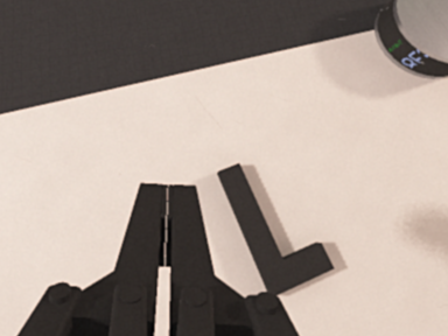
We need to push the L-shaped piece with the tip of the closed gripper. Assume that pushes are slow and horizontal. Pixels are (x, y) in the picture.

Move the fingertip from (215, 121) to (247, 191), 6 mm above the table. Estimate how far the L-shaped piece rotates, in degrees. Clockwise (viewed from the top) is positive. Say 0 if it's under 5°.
0
